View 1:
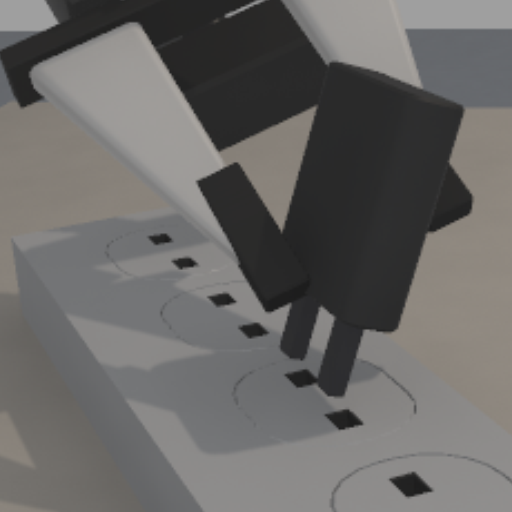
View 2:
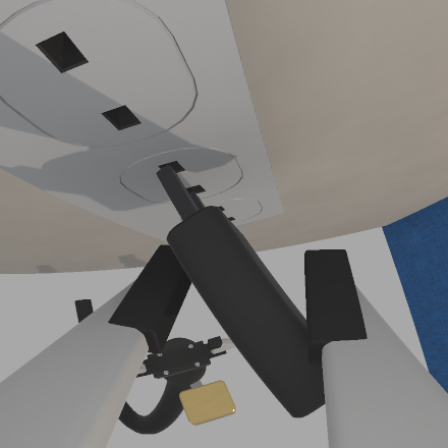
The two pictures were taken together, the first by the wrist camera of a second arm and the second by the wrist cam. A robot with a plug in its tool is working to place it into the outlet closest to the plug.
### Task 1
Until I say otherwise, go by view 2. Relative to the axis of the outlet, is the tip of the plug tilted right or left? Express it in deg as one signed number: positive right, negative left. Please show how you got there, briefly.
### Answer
Tip at [179, 185]
50 mm back along its center line: [282, 336]
If it were straight, that would be at [220, 361]
The difference has a component of 65.1 px right
At about 3.91 px/mm, that's 65.1 / 3.91 = 16.6 mm
Its tail end leans asin(16.6 / 50) = 19° that way, so its tip points left
=> -19
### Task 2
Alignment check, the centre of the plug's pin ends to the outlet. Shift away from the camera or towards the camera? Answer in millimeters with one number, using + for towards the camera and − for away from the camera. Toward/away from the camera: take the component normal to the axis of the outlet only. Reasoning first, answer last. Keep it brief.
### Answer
View 2: tip at [179, 185], outlet at [184, 180]
View 1: tip at [309, 373], outlet at [322, 398]
Let g be the gap along the axis, d the offset away from view 2's camera, and s the offset to the right in view 2
s ≈ -1.9 mm
In view 2 it looks 1.2 mm out along the axis: 0.93 g + 0.36 d = 1.2
In view 1 it looks 5.6 mm out along the axis: 0.89 g - 0.45 d + 0.05 s = 5.6
Solving: g = 3.5 mm, d = -5.7 mm
=> -5.7
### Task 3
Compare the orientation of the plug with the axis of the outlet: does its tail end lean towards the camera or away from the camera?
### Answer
Towards
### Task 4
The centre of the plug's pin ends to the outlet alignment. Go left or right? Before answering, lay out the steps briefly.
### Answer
Tip at [179, 185], outlet at [184, 180]
Gap along the axis ≈ 3.5 mm
Pushed straight in, it lands at [177, 174]
Its miss has a component of 6.3 px left
Scale that way ≈ 3.3 px/mm
Offset = 6.3 / 3.3 = 1.9 mm
=> Right
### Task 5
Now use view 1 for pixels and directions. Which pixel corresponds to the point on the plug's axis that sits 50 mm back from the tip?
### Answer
[374, 151]
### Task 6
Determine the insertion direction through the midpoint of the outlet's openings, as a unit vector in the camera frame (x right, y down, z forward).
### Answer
[0.07, 0.91, 0.41]
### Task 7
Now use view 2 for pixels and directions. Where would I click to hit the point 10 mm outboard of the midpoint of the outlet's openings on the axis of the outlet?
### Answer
[190, 211]
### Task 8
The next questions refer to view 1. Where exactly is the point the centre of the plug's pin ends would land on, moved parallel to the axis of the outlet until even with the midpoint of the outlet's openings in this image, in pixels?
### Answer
[310, 387]
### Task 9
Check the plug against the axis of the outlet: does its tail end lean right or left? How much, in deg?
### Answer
Right, 19°
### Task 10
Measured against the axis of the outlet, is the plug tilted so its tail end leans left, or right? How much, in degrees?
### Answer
Right, 19°
